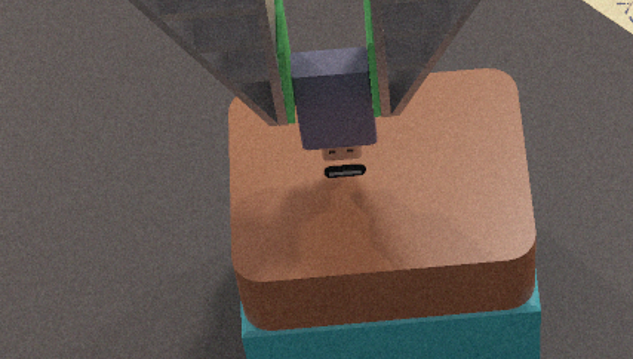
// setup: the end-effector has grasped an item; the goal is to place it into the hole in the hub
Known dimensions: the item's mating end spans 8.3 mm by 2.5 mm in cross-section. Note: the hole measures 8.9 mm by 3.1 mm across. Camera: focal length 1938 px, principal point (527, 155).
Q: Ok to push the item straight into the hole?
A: Yes. It's lined up and straight, so slide it straight in.
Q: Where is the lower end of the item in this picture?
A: (342, 155)
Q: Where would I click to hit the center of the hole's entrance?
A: (344, 170)
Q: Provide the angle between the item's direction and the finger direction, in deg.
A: 1°
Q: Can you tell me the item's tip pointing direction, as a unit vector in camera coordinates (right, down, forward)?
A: [0.00, 0.57, 0.82]
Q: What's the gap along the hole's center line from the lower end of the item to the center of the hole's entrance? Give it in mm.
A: 5 mm
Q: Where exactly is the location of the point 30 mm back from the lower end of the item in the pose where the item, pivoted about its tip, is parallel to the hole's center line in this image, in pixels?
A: (330, 66)
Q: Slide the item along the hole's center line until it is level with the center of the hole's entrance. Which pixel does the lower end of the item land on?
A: (344, 170)
